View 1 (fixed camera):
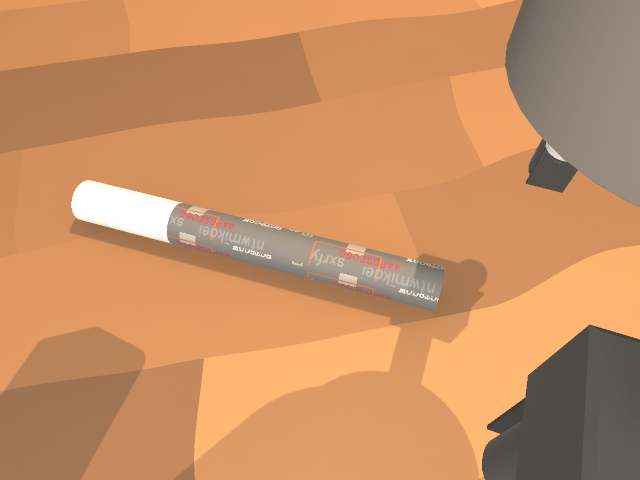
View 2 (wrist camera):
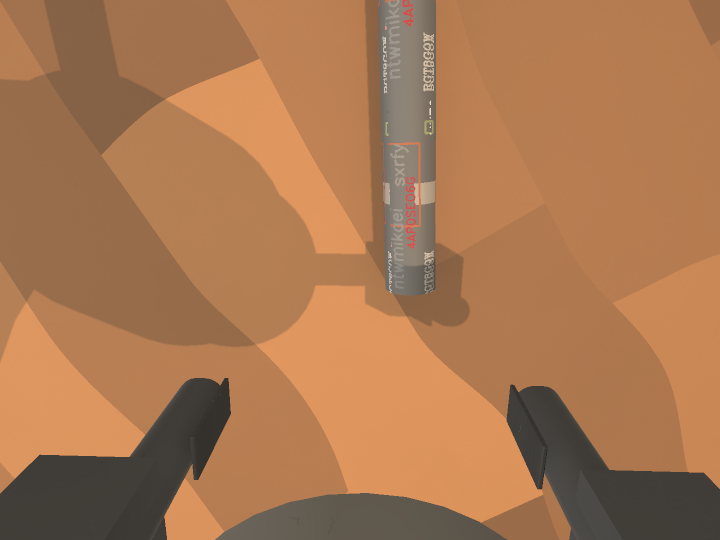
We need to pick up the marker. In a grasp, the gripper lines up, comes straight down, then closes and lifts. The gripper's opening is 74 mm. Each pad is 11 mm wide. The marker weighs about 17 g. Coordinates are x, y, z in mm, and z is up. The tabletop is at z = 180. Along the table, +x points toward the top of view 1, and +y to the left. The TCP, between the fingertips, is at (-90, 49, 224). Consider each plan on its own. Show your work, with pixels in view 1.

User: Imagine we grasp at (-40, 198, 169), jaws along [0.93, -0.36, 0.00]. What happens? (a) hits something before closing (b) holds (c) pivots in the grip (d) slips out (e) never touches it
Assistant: Open fingertips: (40, 322) and (146, 181)
Their height above the table: -11 mm
Way in: a finger hits the table at (129, 161).
Answer: a

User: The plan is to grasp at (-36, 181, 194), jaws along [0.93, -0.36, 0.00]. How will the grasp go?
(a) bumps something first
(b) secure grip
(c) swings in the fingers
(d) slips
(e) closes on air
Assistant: Open fingertips: (55, 282) and (168, 135)
Their height above the table: 14 mm
Way in: clear.
The fingers overlap it by 2 mm from their tips.
They meet a corner or a slope.
That's too steep for friction to hold.
Answer: d

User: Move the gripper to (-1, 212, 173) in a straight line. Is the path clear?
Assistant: Path of the gripper's tip: (530, 292) to (85, 167)
Height above the table: 44 mm to -7 mm
After 167 mm, a finger hits the table at (155, 116).
Answer: No.

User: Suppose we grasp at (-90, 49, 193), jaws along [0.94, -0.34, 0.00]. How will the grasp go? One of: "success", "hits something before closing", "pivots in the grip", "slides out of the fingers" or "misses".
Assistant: Open fingertips: (474, 454) and (510, 243)
Their height above the table: 13 mm
Way in: clear.
Between the pads: nothing. They close 14 mm to the side of it.
Answer: misses

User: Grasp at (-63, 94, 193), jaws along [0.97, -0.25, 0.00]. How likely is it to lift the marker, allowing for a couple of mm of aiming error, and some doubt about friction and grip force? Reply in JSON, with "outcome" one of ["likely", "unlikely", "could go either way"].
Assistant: Open fingertips: (324, 363) and (371, 182)
Their height above the table: 13 mm
Way in: clear.
The fingers overlap it by 3 mm from their tips.
They meet a corner or a slope.
That's too steep for friction to hold.
Answer: {"outcome": "unlikely"}

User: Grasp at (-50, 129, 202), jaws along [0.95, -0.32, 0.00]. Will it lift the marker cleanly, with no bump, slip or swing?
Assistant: Open fingertips: (202, 312) and (287, 145)
Their height above the table: 22 mm
Way in: clear.
Between the pads: nothing. They close 5 mm short of it.
Answer: No.
